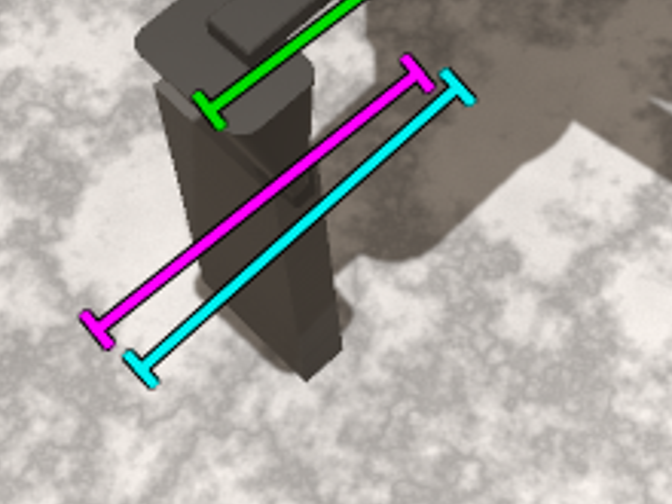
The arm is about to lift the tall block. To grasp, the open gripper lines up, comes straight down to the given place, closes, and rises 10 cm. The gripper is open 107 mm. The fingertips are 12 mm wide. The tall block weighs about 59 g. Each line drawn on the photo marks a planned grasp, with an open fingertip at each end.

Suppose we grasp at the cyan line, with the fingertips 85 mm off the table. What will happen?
It's held firmly, and lifts cleanly.
